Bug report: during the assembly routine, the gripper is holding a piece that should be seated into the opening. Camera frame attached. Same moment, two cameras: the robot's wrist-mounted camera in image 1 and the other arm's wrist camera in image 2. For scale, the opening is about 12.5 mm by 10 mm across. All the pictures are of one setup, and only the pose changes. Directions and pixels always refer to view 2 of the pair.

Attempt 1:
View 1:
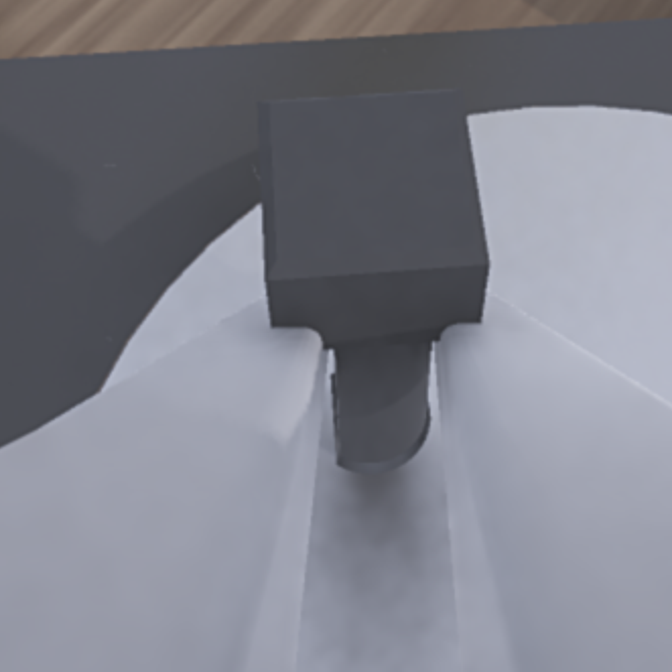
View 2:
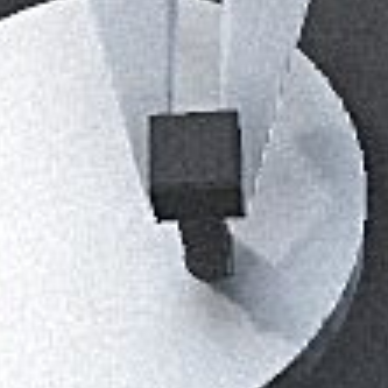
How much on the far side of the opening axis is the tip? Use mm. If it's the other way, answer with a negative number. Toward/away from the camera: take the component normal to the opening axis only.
0
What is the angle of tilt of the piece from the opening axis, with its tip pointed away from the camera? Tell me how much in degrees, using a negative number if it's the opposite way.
0
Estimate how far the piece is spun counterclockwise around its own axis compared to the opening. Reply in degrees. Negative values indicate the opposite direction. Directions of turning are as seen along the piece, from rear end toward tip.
0
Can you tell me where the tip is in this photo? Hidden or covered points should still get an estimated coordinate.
(213, 255)

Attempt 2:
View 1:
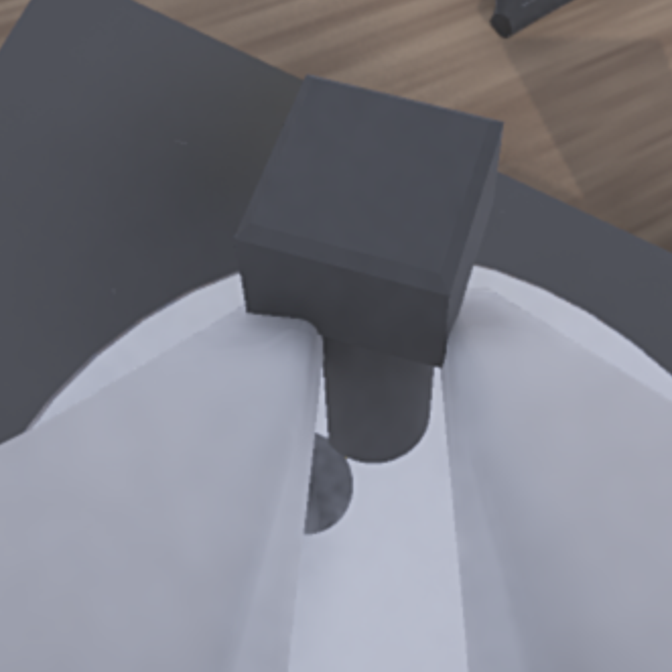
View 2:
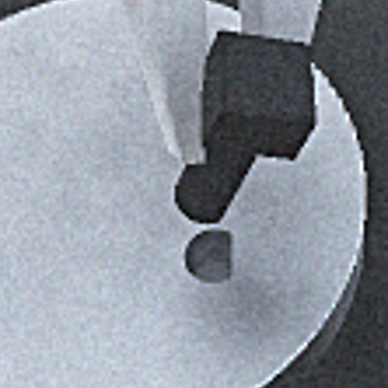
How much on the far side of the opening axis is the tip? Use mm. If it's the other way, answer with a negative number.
0
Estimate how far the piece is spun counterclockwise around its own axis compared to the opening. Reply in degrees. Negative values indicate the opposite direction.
-1
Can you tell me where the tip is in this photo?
(203, 198)

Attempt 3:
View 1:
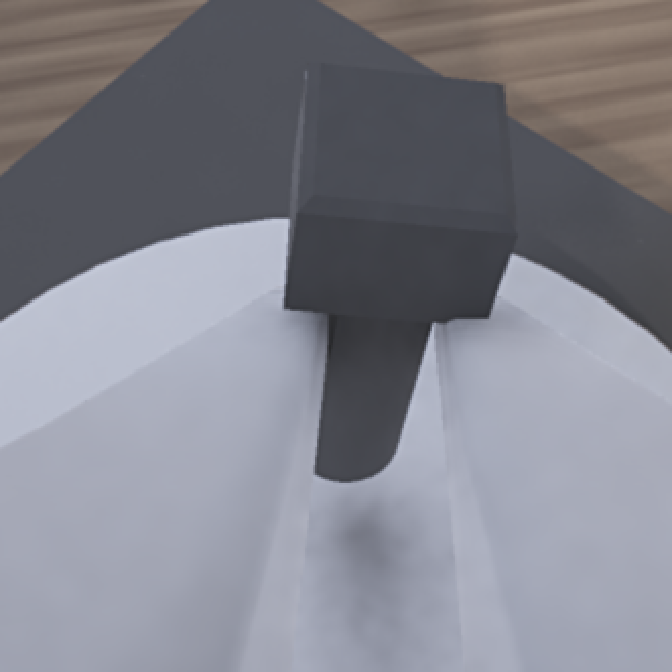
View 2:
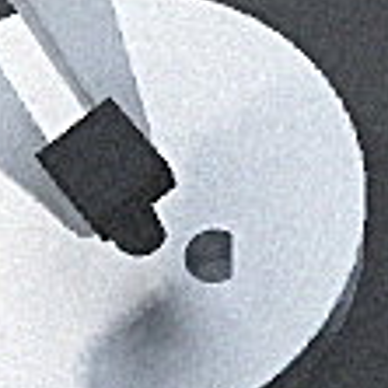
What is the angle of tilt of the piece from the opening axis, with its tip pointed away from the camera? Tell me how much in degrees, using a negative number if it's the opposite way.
11
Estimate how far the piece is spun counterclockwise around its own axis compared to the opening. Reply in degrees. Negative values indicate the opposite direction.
38
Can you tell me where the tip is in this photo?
(139, 228)

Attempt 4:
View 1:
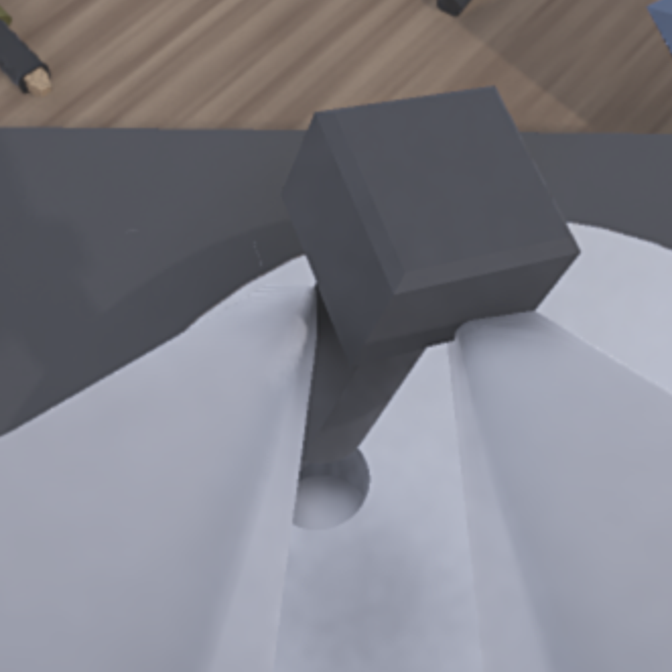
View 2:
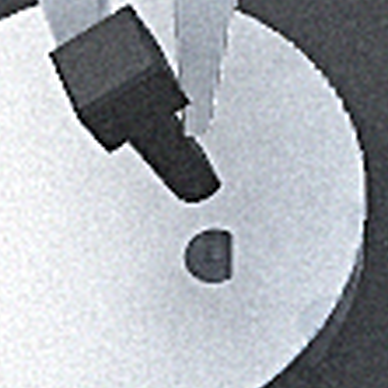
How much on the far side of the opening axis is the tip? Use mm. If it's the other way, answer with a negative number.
4
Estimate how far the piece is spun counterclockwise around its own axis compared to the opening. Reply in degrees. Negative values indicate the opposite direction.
23
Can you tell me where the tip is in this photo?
(198, 176)
